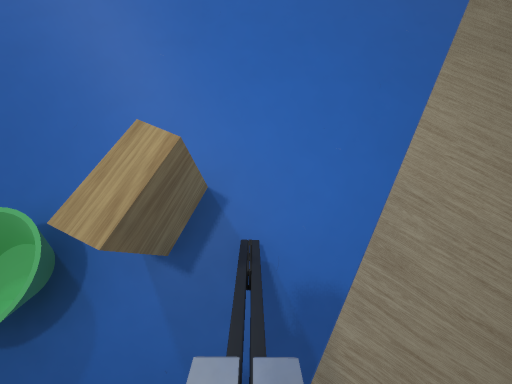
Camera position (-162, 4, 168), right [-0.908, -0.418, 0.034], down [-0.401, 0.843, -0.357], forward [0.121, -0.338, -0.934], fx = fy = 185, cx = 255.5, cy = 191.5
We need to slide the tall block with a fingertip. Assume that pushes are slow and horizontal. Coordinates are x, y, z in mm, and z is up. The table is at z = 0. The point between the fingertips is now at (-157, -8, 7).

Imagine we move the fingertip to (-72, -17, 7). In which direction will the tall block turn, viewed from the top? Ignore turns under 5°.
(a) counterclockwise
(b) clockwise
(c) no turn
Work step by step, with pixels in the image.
The push goes from (249, 247) to (169, 196).
In the image, it goes mostly left.
The center of mass is at (154, 198). Projected to the push's height, it's at (171, 210).
The push's line passes above the center of mass.
Pushing left, above the center of mass, turns it counterclockwise.
Answer: a

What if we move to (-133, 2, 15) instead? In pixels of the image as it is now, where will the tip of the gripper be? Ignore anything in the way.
(217, 244)

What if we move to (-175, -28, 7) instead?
(278, 233)

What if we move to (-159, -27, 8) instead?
(261, 226)
